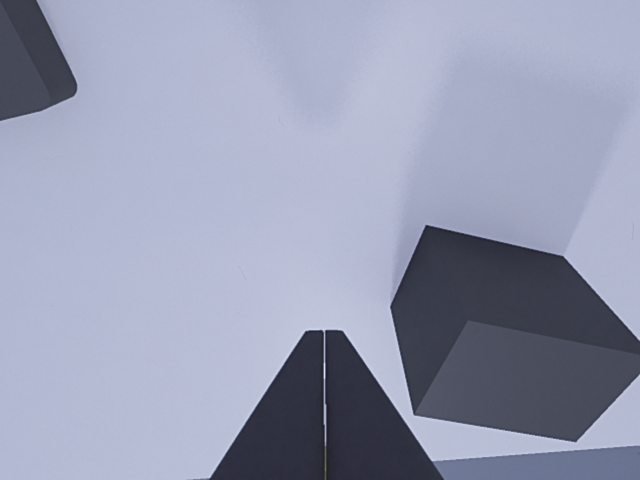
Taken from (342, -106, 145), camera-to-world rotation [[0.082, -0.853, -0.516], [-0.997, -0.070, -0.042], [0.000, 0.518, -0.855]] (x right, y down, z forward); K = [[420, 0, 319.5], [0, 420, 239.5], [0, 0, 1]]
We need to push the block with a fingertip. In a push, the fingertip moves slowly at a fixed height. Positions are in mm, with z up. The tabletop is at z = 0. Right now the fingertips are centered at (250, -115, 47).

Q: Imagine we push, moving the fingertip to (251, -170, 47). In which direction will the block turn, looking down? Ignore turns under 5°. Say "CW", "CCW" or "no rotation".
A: CW

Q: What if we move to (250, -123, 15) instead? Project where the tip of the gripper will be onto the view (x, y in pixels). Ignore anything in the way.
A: (344, 274)

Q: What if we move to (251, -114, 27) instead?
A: (321, 288)

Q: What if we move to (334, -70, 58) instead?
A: (118, 20)
